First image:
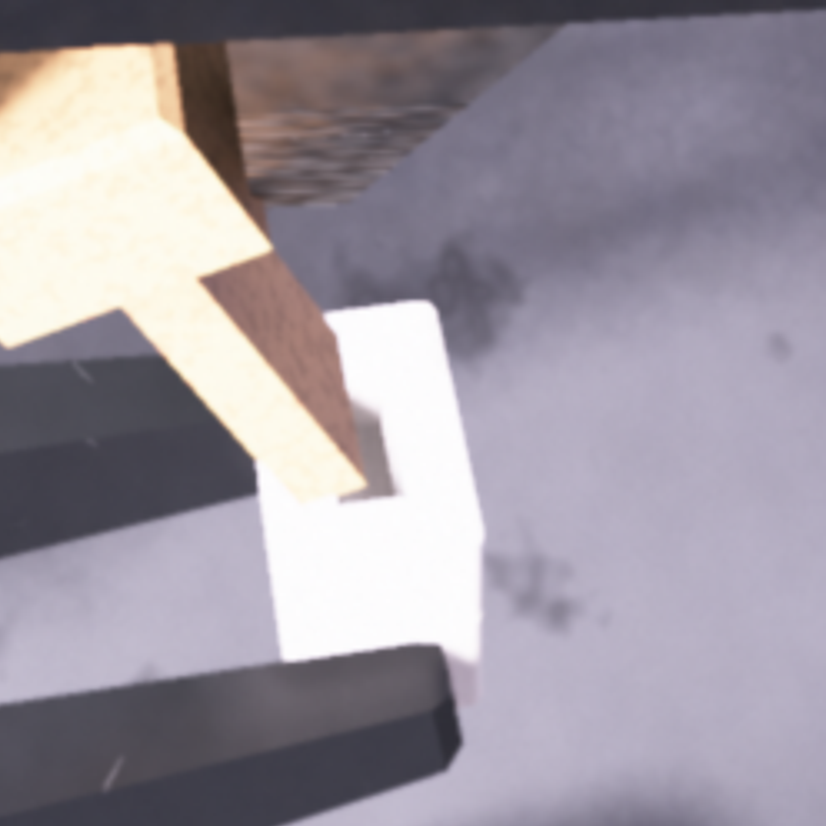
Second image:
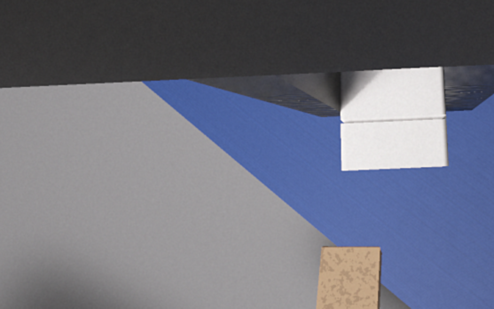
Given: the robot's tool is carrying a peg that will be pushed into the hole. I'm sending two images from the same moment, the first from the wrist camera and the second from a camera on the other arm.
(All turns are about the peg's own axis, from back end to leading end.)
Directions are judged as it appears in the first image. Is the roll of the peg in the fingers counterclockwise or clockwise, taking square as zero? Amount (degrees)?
Counterclockwise, 5.4°
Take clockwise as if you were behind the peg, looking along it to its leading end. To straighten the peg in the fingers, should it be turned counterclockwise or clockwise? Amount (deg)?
Clockwise, 5.4°
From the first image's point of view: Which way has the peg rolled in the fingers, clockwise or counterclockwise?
Counterclockwise
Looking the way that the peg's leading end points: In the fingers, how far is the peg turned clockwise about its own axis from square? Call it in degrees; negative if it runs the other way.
-5.4
